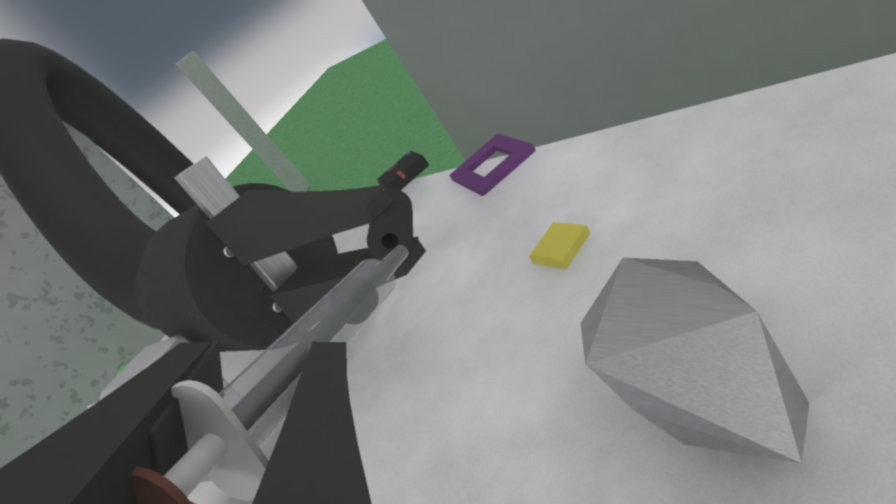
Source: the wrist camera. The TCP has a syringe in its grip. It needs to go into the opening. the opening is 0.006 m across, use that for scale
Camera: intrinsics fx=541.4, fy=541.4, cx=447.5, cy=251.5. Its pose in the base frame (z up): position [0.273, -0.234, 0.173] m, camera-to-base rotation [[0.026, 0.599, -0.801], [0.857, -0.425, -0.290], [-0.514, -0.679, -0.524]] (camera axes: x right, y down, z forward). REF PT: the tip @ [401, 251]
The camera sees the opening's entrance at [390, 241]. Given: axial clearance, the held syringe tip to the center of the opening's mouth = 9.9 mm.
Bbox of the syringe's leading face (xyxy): [395, 244, 408, 257]
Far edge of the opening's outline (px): [389, 249]
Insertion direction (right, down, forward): [-0.07, -0.39, 0.92]
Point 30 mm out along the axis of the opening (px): [387, 279]
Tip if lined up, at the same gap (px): [389, 252]
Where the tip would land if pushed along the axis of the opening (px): [402, 240]
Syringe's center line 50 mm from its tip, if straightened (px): [399, 332]

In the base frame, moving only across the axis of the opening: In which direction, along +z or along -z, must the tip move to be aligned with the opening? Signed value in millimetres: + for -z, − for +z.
-1.9

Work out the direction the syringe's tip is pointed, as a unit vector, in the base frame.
[-0.92, 0.15, -0.35]

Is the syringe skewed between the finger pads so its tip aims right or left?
Right

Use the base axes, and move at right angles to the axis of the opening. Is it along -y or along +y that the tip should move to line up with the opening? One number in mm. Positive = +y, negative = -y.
-3.6

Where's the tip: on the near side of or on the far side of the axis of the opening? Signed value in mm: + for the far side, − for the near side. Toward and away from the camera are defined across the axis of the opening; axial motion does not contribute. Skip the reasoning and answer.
-0.7

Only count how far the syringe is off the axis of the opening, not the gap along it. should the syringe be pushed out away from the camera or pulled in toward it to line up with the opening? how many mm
pushed out away from the camera, 0.7 mm

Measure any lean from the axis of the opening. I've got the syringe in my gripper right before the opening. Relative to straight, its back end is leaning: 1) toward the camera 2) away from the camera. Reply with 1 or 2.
2

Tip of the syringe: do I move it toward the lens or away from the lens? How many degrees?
Away from the lens, 2°

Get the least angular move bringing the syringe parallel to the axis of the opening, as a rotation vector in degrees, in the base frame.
[-5, 10, 17]

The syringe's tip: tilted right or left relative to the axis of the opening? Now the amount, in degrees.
Right, 20 deg
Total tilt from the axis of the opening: 21 deg
